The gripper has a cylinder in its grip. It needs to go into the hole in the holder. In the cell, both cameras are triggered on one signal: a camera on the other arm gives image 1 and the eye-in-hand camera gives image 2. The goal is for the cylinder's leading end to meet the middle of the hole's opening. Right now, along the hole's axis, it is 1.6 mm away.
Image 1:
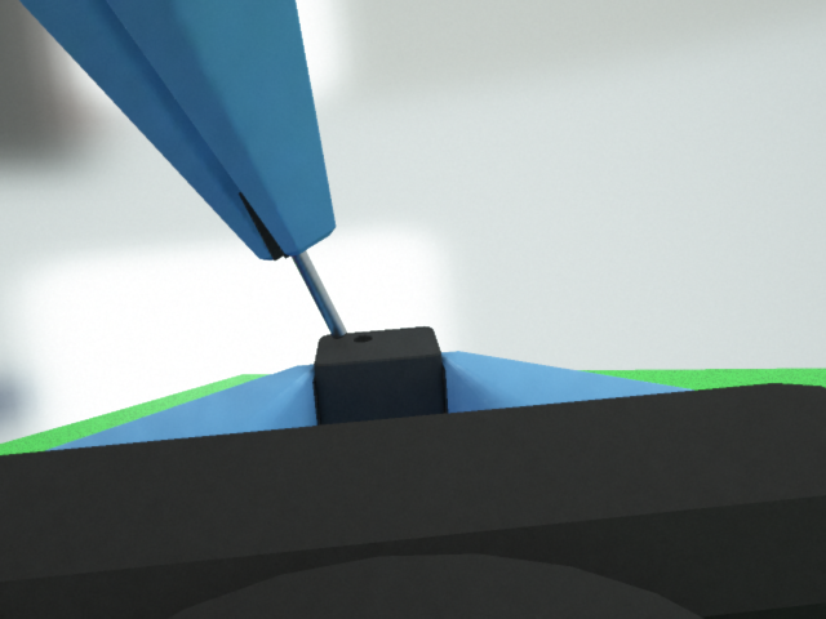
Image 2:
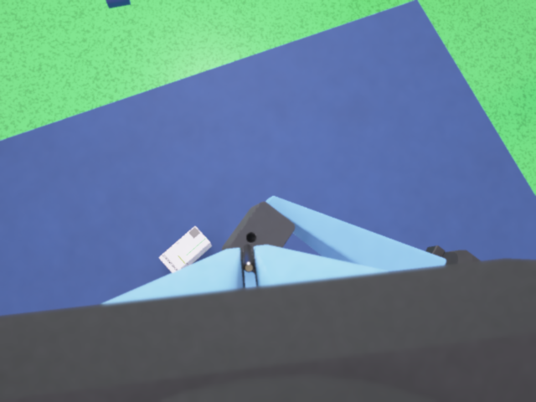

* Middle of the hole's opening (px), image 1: (362, 338)
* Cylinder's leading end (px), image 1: (340, 336)
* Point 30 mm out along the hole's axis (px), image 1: (352, 225)
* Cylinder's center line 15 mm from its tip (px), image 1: (315, 285)
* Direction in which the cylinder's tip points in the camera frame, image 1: [0.40, 0.86, 0.31]
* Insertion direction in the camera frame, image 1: [0.06, 0.95, 0.30]
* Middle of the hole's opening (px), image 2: (251, 237)
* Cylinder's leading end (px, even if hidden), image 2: (247, 248)
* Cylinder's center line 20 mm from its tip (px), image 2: (248, 260)
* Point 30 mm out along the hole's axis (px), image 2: (268, 234)
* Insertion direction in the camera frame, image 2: [-0.28, 0.14, 0.95]
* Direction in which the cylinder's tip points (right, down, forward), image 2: [-0.07, -0.14, 0.99]
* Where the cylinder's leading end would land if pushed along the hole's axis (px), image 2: (246, 248)
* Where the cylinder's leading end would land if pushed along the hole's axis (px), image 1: (341, 341)
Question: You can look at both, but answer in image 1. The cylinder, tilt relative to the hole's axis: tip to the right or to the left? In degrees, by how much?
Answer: 20.1 deg right
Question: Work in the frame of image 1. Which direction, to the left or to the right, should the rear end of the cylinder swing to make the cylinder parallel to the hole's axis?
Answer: Right
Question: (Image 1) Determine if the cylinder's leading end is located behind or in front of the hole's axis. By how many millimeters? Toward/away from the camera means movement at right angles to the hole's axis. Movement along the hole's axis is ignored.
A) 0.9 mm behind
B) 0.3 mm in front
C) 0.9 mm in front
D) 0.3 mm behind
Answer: C
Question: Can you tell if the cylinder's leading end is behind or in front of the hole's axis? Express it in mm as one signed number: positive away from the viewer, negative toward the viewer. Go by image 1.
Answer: -0.9
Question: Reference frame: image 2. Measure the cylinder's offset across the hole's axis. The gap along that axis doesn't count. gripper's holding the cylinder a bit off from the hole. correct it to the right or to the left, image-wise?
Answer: to the right
